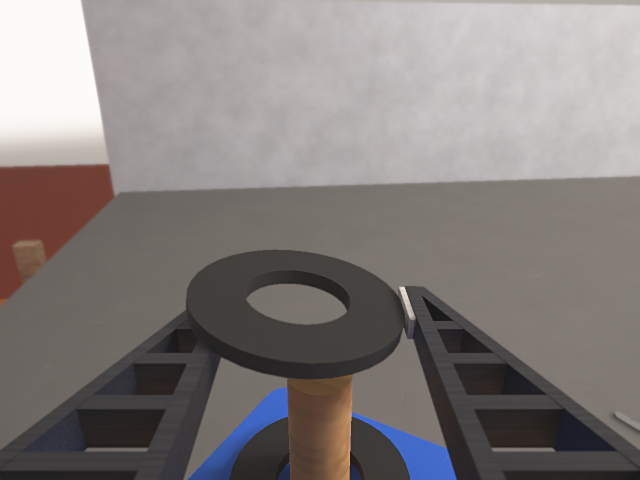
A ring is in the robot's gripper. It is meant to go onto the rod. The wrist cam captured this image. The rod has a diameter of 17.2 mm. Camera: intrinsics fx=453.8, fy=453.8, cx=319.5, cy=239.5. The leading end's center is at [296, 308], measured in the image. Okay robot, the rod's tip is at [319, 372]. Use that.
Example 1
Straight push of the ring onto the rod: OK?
Not yet. Swing the ring's back end 7 degrees left, pivoting on its leading end. Move the ring 5.8 mm right. Then push it straight on.
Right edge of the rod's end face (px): [352, 372]
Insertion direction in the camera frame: [0.00, 0.93, 0.38]
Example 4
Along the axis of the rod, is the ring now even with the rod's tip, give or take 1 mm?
No
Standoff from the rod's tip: 18.3 mm
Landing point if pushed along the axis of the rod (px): [297, 369]
